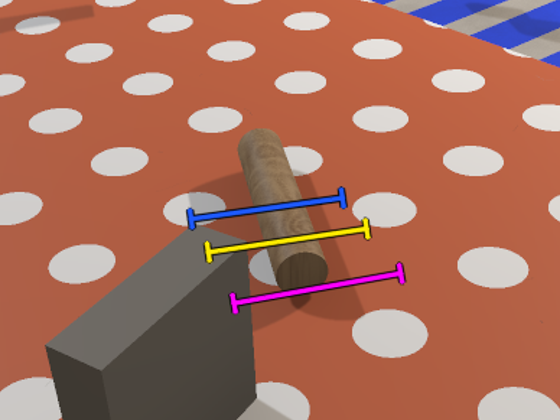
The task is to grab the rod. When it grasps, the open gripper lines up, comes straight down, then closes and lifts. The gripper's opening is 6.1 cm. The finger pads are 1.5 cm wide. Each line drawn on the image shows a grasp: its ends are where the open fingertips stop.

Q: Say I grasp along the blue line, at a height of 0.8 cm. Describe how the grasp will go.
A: It's held firmly, and lifts cleanly.
